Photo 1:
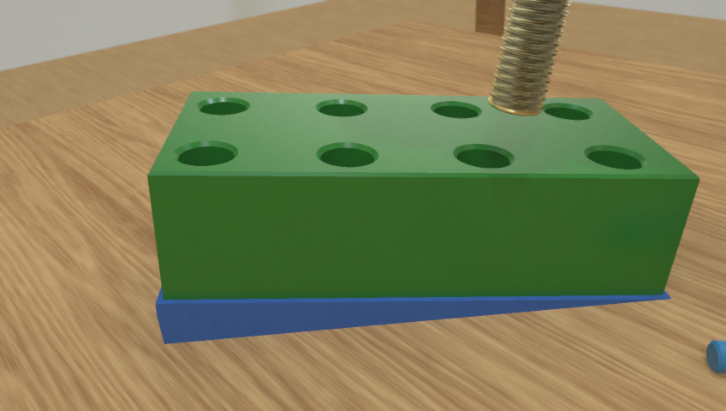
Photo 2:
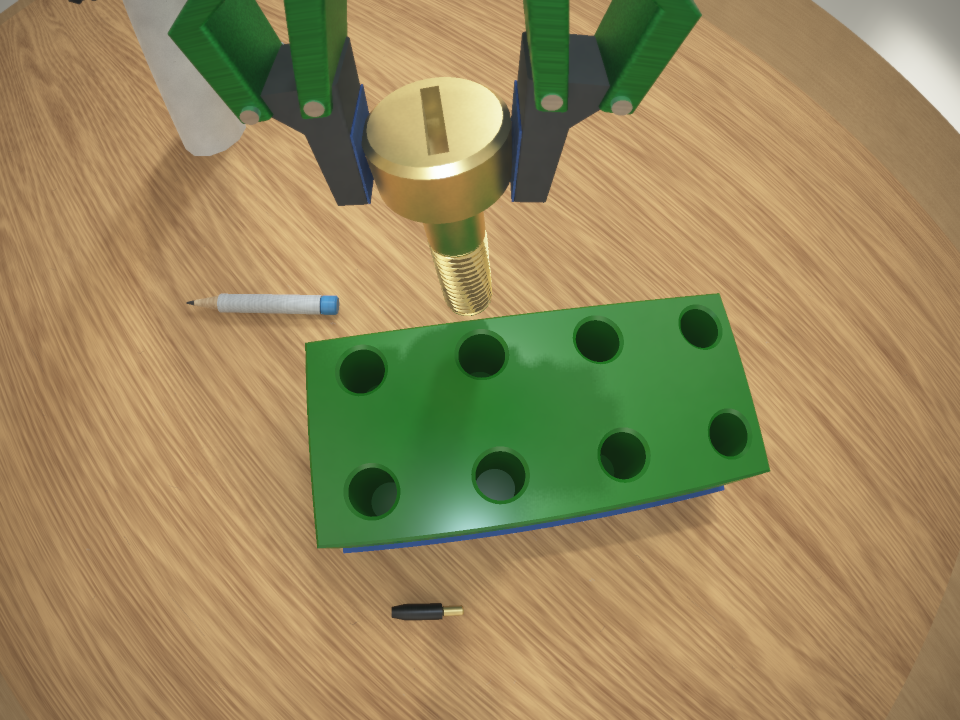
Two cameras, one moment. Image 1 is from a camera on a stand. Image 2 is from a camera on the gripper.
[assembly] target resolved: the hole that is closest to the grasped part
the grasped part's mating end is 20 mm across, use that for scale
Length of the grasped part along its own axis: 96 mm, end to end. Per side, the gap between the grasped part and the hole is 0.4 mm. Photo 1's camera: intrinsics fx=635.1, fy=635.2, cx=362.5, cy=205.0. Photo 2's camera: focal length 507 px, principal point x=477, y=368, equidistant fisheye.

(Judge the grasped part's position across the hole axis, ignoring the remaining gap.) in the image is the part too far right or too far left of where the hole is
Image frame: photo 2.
too far left

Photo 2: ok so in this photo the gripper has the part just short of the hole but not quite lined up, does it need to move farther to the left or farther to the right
farther to the right

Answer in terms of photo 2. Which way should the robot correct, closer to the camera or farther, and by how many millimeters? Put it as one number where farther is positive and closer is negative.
-15.4 mm

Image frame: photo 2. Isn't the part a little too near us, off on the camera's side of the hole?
No

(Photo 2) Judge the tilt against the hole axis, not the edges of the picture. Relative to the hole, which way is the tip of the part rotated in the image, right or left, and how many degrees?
Right, 5 degrees
